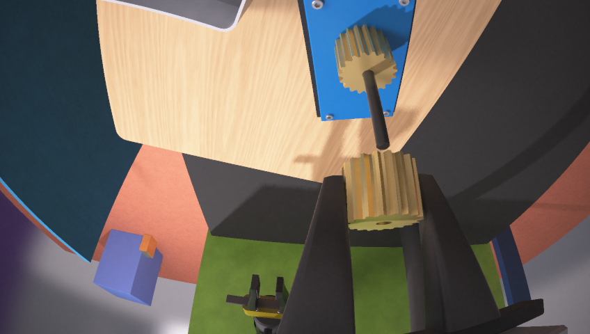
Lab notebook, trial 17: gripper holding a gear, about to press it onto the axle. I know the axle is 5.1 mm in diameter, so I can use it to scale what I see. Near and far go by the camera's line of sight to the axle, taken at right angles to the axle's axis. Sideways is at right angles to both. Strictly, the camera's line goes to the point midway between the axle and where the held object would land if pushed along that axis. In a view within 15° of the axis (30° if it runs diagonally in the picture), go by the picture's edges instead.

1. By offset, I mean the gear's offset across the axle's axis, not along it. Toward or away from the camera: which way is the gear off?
Toward the camera

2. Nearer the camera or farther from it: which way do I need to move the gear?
Farther from it.

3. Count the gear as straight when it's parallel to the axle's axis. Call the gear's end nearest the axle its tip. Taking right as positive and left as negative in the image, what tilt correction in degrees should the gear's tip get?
-1.6°

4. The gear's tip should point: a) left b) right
a

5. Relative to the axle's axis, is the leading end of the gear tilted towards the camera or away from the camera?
towards

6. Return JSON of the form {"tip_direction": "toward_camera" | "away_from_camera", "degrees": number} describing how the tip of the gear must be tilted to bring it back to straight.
{"tip_direction": "away_from_camera", "degrees": 1.9}
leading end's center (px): (378, 166)
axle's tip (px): (383, 147)
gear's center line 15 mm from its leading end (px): (383, 210)
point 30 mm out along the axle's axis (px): (395, 231)
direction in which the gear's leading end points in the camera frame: [0.02, -0.92, 0.40]
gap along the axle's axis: 8 mm
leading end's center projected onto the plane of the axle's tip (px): (375, 147)
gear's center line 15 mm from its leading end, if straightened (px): (384, 209)
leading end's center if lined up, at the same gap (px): (386, 167)
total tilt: 2.5°
